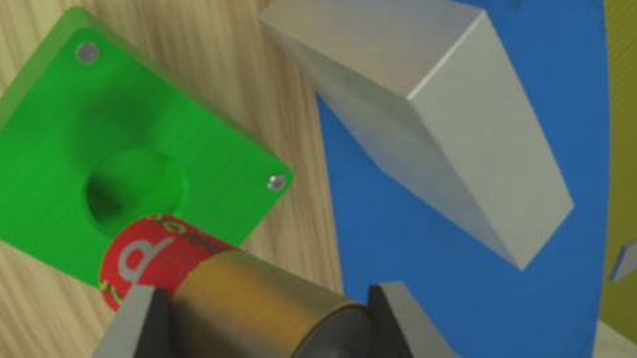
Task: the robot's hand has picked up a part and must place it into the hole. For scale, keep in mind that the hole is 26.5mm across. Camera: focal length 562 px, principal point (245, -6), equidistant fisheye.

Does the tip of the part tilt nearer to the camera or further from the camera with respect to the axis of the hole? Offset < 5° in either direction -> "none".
none
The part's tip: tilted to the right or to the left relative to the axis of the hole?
left
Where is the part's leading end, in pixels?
(150, 267)
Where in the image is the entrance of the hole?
(136, 196)
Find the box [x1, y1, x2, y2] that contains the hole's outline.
[86, 152, 184, 237]
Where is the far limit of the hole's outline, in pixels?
(151, 233)
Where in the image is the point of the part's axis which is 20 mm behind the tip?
(208, 305)
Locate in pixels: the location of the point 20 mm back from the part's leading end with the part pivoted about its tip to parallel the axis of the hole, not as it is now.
(175, 326)
